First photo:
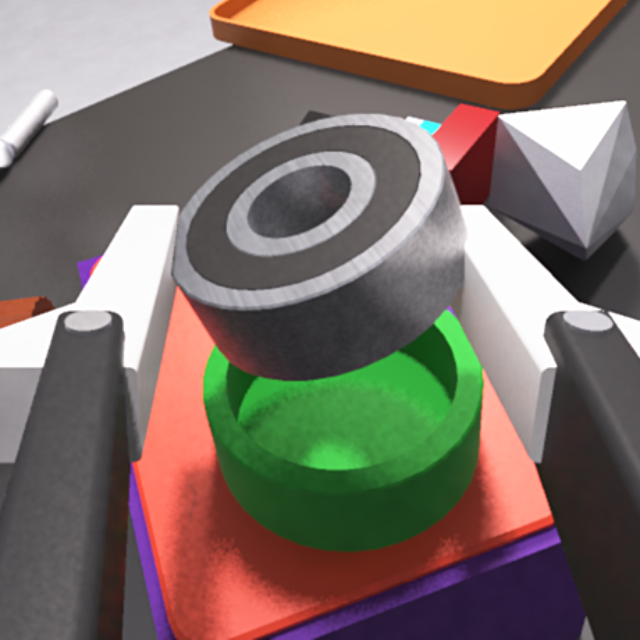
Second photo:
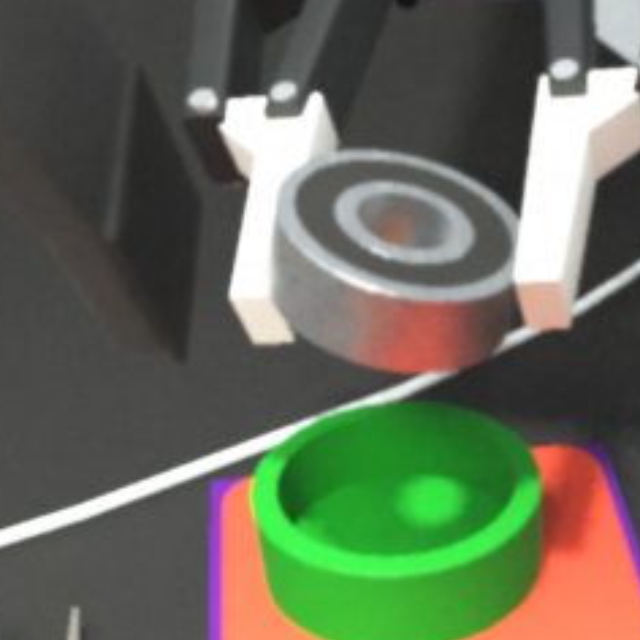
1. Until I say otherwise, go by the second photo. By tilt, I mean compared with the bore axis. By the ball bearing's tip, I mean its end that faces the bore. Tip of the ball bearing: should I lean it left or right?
Right.
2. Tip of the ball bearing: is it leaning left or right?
Left.
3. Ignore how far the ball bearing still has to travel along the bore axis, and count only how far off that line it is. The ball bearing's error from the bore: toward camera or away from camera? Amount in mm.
Away from camera, 8.3 mm.
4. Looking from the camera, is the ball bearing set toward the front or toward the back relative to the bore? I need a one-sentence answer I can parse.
It is set toward the back.
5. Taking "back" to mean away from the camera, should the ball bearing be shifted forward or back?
forward
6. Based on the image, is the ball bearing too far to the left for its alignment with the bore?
No
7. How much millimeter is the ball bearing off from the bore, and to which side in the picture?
1.6 mm to the right
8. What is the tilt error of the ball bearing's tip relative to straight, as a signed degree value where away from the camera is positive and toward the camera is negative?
+6°
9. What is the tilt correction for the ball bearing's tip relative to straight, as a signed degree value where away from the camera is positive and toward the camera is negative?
-6°
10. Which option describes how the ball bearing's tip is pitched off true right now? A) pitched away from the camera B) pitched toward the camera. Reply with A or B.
A
